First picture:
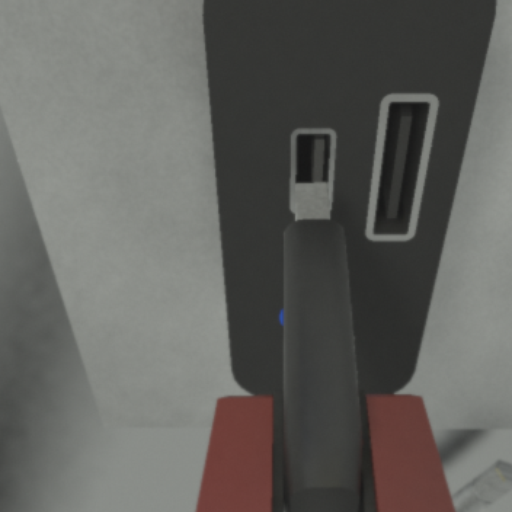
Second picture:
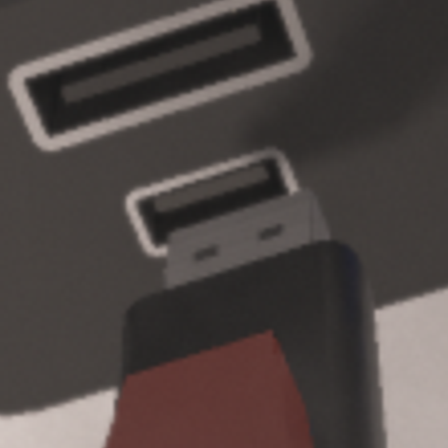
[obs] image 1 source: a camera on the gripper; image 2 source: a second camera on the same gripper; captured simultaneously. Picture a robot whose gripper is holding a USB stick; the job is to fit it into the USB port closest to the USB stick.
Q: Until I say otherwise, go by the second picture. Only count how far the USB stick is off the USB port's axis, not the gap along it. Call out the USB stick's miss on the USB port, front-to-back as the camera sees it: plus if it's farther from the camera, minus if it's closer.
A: -1 mm
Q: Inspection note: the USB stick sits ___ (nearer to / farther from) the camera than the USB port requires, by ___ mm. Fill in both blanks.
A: Nearer to, 1 mm
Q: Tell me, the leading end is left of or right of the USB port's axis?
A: Right
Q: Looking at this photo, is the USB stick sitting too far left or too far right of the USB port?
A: It's sitting too far right.
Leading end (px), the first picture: (310, 219)
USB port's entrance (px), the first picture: (312, 173)
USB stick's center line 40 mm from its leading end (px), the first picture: (319, 445)
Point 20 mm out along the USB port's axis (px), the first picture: (315, 263)
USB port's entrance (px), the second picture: (213, 202)
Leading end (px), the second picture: (248, 233)
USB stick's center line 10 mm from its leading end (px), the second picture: (248, 295)
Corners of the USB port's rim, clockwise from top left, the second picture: (132, 200), (275, 154), (294, 205), (153, 249)
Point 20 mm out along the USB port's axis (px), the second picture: (209, 325)
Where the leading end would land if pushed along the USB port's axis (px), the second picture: (249, 194)
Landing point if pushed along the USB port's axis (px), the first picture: (309, 191)
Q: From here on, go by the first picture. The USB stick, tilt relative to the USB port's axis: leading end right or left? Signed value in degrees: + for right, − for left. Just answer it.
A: 0
